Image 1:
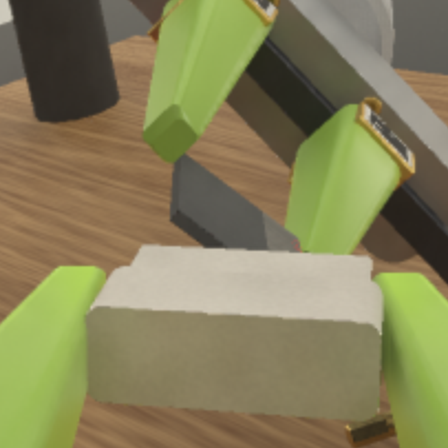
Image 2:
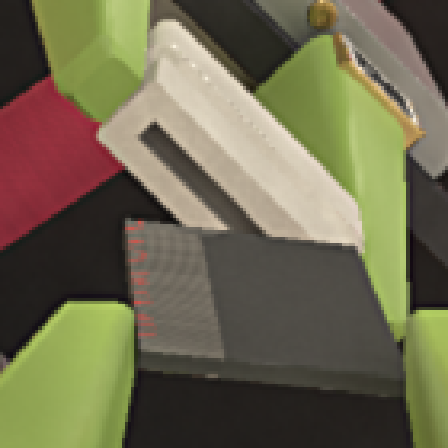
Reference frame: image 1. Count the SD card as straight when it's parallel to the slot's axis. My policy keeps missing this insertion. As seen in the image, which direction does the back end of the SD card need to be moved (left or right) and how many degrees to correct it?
Right, 8 degrees
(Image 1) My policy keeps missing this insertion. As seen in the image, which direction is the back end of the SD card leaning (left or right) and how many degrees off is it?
Left, 8 degrees
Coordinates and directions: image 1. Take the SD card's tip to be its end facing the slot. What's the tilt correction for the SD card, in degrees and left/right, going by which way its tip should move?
8° left
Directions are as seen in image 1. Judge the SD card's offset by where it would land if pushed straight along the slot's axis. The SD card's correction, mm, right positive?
2 mm
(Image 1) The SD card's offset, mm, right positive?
-2 mm
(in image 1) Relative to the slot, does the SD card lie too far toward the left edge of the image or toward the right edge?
It lies too far toward the left edge.
